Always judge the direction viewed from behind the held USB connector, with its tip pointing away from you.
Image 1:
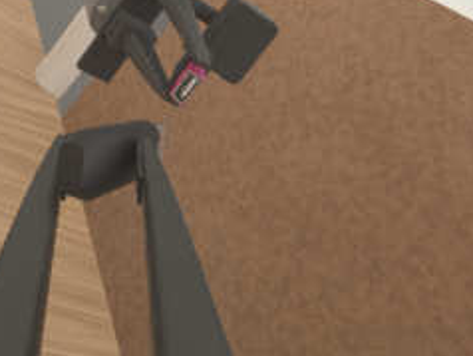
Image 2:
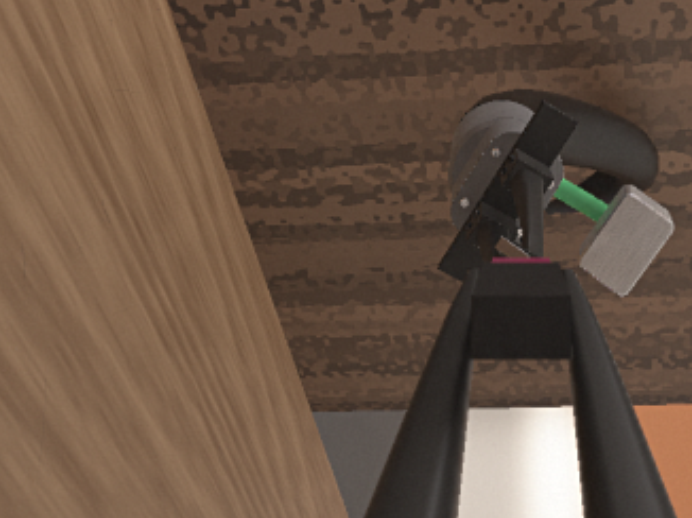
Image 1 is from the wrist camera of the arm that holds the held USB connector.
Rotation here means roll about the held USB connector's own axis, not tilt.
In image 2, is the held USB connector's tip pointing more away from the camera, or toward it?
Toward

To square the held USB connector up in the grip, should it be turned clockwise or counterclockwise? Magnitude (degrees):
7° counterclockwise
